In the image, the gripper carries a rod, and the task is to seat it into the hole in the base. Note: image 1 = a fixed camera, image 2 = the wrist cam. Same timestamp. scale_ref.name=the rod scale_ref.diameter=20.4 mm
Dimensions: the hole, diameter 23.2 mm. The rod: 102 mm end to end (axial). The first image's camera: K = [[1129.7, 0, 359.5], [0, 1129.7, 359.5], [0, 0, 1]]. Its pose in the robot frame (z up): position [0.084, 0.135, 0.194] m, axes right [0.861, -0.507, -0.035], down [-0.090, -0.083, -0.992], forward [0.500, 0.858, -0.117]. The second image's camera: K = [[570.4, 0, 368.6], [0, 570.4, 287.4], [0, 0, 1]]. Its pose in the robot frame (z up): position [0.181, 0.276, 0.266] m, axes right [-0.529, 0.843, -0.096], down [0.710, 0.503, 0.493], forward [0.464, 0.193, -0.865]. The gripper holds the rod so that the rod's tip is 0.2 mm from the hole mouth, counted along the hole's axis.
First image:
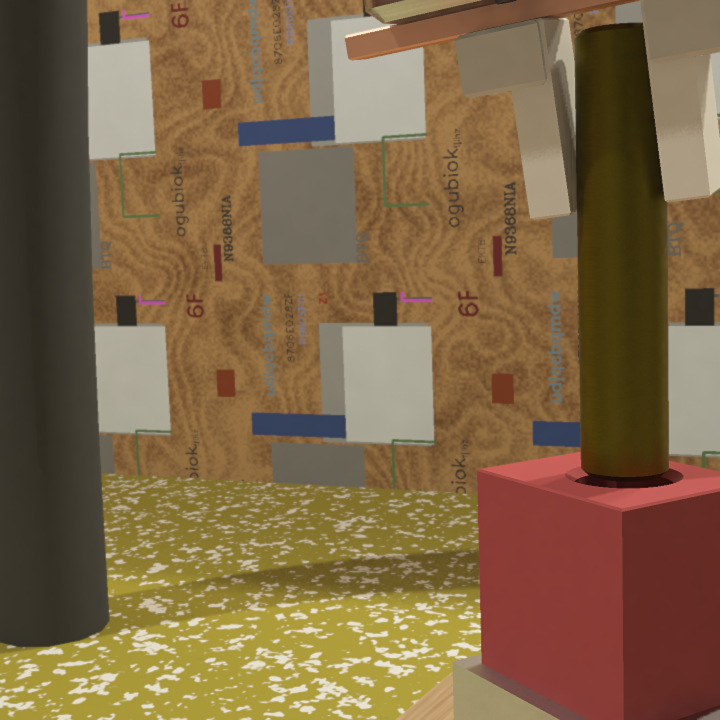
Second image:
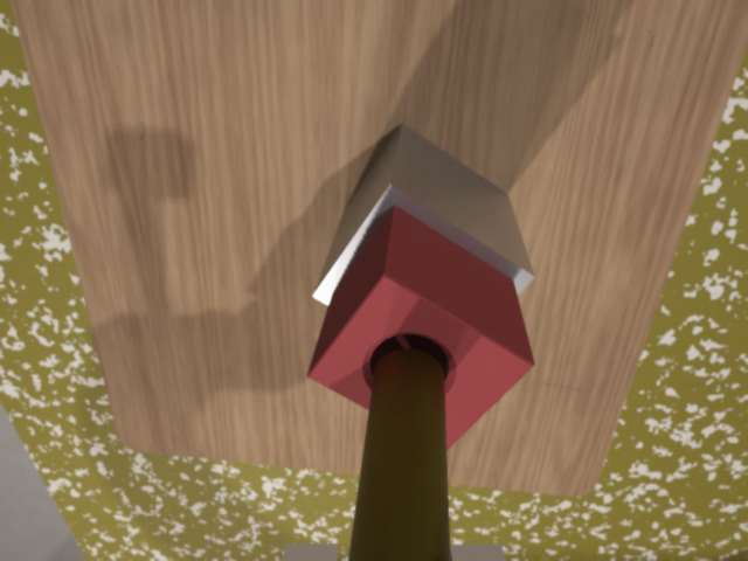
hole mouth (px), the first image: [623, 475]
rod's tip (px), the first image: [624, 473]
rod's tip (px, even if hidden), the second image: [409, 374]
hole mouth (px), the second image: [409, 371]
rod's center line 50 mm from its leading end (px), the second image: [401, 520]
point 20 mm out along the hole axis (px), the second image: [406, 418]
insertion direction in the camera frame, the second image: [0.10, -0.49, 0.86]
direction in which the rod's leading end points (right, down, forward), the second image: [0.09, -0.49, 0.86]
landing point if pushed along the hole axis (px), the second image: [409, 374]
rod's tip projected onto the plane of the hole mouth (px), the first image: [624, 474]
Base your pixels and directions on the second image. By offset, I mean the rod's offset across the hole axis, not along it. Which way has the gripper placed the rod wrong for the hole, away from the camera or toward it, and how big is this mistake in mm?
Away from the camera, 1.2 mm.
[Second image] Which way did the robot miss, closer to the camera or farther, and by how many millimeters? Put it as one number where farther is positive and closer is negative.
+1.2 mm
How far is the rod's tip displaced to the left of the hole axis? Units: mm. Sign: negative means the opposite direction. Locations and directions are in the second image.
-0.1
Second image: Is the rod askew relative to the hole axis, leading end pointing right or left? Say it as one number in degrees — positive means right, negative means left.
0
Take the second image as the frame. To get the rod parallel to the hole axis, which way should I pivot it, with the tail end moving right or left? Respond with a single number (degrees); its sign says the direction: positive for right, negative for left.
0
